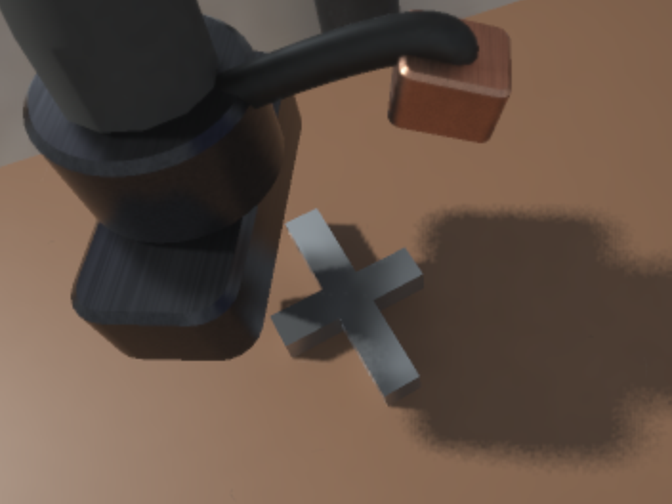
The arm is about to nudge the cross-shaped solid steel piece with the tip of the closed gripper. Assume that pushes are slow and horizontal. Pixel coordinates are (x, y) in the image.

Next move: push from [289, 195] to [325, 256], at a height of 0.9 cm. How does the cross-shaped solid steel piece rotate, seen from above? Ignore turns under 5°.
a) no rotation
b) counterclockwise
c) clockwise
a
